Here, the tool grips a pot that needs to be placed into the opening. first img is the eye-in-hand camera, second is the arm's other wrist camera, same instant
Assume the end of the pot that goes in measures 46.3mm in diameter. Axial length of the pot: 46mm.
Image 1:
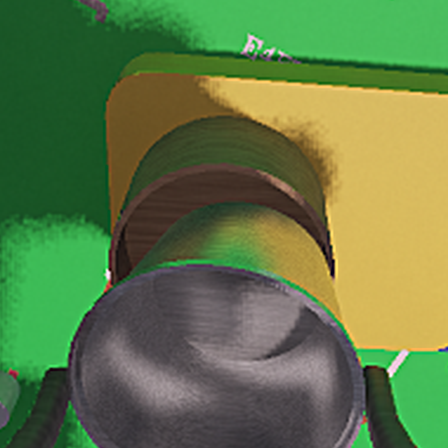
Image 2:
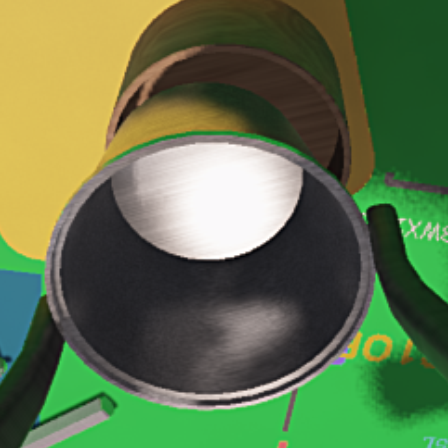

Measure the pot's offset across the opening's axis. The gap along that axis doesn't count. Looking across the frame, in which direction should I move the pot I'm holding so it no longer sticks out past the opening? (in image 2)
To the right.
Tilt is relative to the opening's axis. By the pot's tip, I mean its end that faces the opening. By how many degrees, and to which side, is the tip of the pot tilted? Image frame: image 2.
4° to the left
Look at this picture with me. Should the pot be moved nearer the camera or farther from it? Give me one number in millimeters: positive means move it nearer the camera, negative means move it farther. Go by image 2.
+1.2 mm
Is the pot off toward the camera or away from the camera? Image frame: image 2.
away from the camera
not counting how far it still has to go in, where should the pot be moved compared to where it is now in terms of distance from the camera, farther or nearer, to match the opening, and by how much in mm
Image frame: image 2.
nearer, 1.2 mm
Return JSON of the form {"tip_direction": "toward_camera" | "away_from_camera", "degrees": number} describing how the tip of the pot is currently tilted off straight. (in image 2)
{"tip_direction": "away_from_camera", "degrees": 3}
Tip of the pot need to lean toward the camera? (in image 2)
Yes
